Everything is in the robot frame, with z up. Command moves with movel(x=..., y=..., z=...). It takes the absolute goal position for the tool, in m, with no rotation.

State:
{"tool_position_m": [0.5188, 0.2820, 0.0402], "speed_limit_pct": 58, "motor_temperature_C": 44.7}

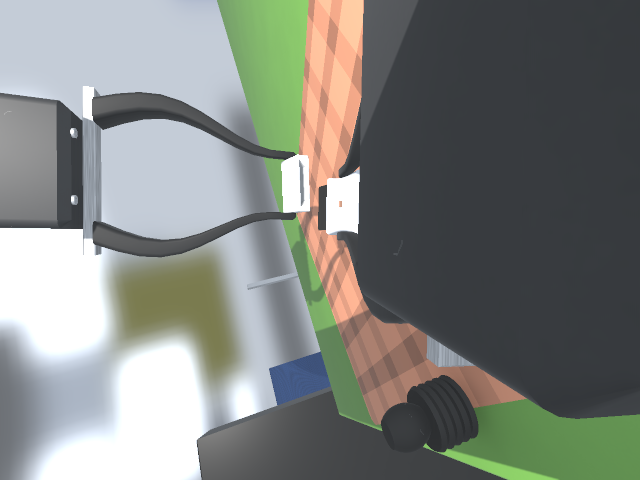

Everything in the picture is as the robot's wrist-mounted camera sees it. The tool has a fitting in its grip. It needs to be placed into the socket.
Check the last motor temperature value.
44.7 C
